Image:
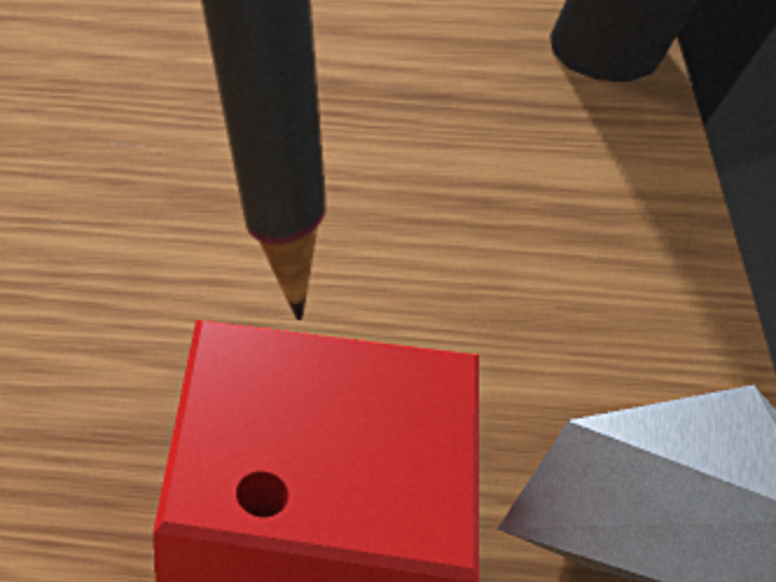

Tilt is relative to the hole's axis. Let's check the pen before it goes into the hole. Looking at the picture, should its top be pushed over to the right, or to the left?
Right
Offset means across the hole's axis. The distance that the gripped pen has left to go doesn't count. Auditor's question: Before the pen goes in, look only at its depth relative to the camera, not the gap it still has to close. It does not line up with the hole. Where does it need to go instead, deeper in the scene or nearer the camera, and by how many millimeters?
Nearer the camera, 3.7 mm
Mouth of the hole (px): (262, 494)
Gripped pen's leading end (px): (299, 317)
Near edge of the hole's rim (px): (256, 516)
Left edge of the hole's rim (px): (236, 488)
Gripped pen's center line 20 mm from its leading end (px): (281, 187)
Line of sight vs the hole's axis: 30°
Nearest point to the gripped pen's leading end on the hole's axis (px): (299, 340)
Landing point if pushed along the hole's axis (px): (262, 476)
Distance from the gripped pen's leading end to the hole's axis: 3.7 mm
